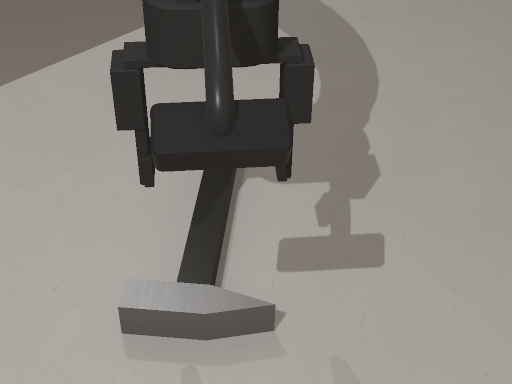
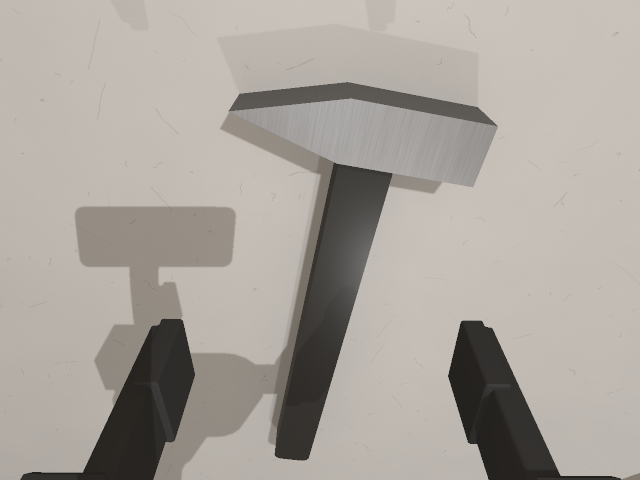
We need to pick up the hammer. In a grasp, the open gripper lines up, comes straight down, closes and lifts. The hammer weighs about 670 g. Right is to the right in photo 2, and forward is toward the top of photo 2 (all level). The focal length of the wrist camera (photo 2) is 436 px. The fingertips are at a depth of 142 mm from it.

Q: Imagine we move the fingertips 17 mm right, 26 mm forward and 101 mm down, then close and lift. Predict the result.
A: A finger hits the hammer on the way in.
